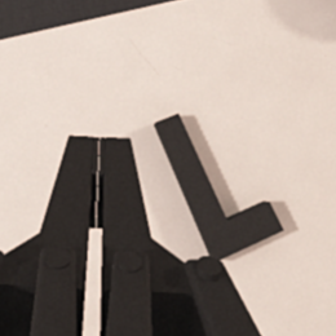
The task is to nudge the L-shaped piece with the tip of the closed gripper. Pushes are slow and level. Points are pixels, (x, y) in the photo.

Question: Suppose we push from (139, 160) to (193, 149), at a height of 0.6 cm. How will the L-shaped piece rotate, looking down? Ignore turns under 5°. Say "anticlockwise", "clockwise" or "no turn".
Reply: clockwise
